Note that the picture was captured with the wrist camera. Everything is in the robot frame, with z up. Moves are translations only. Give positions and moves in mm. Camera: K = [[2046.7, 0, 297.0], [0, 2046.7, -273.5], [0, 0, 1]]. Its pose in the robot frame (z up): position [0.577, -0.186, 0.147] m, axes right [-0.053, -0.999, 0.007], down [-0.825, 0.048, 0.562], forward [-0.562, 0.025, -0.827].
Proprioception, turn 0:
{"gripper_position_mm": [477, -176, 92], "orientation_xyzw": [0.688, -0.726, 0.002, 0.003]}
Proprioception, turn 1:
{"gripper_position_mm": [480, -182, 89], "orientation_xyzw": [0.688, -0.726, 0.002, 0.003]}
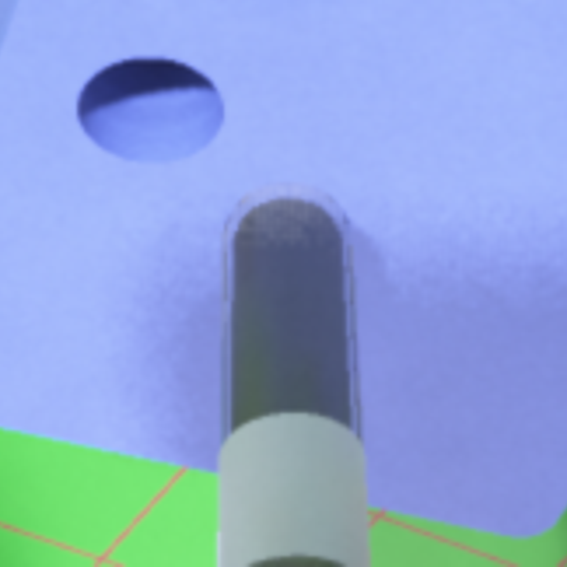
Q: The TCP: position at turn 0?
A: [477, -176, 92]

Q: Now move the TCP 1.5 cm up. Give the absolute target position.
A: [480, -182, 104]

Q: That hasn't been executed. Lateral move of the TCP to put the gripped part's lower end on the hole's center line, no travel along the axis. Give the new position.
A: [481, -173, 89]
